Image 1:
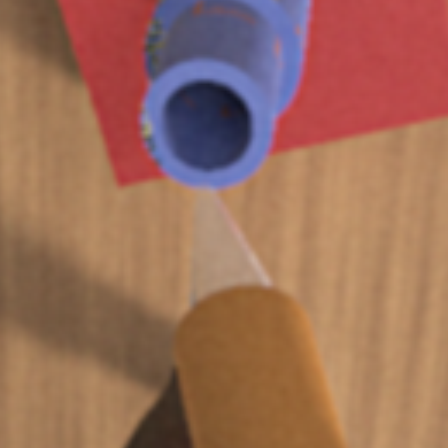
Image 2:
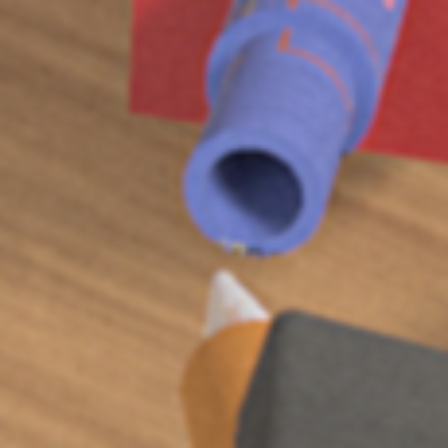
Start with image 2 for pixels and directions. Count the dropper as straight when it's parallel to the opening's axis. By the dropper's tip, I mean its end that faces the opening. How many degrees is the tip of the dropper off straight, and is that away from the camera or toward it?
13°, away from the camera

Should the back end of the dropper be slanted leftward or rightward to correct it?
It should be slanted leftward.

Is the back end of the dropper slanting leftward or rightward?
It slants rightward.

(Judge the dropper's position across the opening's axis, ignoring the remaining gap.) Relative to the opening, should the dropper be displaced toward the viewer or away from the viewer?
Away from the viewer

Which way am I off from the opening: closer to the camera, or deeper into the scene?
Closer to the camera.

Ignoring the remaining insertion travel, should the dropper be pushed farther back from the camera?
Yes.
